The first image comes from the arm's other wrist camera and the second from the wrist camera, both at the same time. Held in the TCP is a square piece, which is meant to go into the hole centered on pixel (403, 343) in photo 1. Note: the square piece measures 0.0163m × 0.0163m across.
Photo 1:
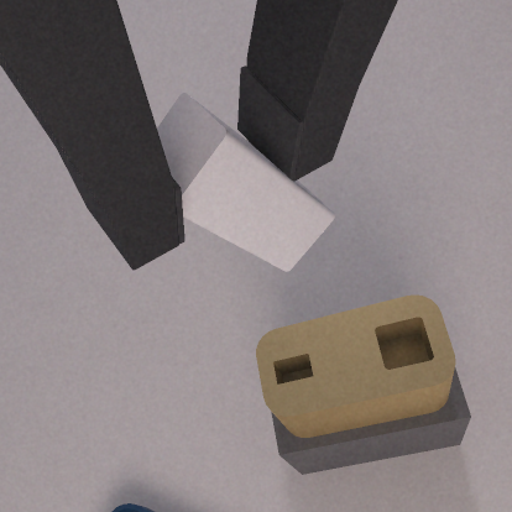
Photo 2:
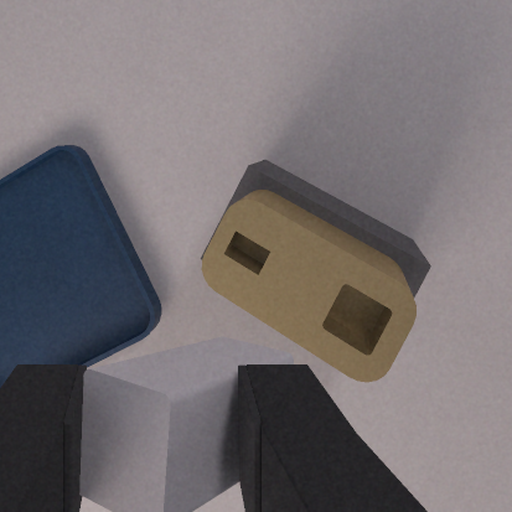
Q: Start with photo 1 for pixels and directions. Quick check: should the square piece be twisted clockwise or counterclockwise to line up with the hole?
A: clockwise
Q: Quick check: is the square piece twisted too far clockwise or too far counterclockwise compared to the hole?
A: counterclockwise
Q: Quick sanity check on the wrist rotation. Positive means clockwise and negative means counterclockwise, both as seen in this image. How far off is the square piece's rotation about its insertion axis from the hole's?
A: -27°
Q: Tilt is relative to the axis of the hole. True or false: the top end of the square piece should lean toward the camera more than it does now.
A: False
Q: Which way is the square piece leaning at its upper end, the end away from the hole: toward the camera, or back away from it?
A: Toward the camera
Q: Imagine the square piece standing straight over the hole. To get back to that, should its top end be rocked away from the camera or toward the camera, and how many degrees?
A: Away from the camera, 4 degrees.
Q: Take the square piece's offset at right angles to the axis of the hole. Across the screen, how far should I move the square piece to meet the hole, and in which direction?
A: 24 mm to the right
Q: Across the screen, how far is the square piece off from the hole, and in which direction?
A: 24 mm to the left
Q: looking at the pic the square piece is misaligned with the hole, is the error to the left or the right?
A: to the left
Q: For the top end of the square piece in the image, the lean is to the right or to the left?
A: left
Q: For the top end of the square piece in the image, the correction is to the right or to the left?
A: right
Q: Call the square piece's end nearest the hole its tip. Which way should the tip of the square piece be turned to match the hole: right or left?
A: Left
